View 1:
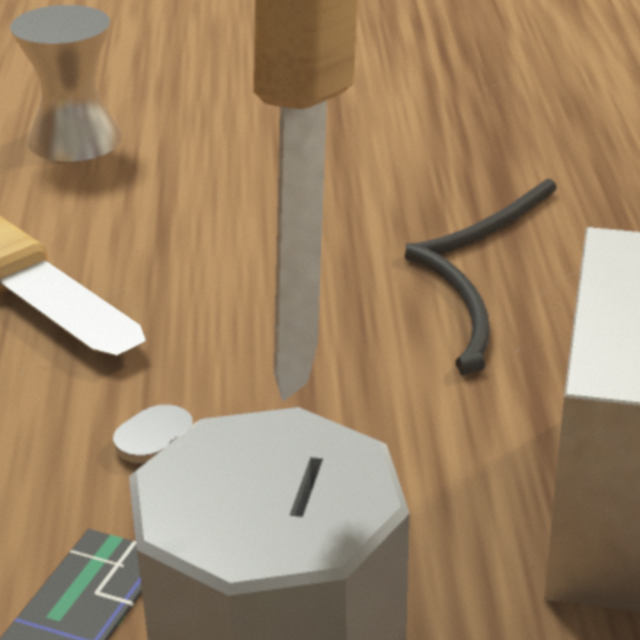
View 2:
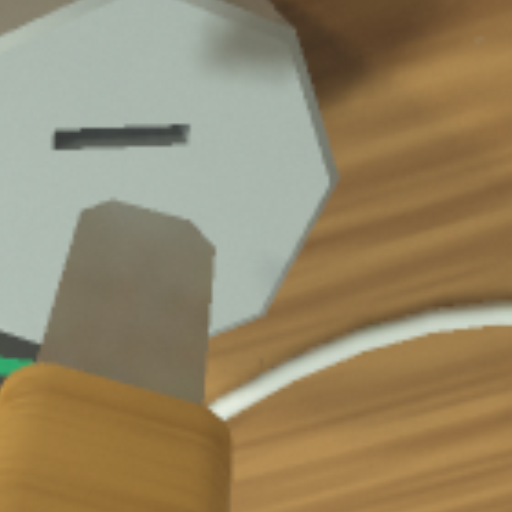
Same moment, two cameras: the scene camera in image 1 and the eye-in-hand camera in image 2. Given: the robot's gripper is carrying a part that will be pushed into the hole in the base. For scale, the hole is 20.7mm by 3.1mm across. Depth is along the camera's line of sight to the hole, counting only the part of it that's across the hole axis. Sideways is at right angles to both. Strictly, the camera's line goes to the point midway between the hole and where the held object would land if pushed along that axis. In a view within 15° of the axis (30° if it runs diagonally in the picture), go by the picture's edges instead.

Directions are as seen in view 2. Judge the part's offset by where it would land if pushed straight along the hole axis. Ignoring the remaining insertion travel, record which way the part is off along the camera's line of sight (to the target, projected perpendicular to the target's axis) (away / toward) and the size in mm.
Away, 1.8 mm

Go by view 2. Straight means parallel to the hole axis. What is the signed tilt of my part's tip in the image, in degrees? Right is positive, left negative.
11°

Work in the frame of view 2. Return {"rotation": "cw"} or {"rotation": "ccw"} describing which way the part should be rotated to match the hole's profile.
{"rotation": "ccw"}

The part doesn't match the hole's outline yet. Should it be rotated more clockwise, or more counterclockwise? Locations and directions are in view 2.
It should be rotated more counterclockwise.

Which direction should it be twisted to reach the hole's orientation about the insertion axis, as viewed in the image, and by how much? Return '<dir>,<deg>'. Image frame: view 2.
counterclockwise,14
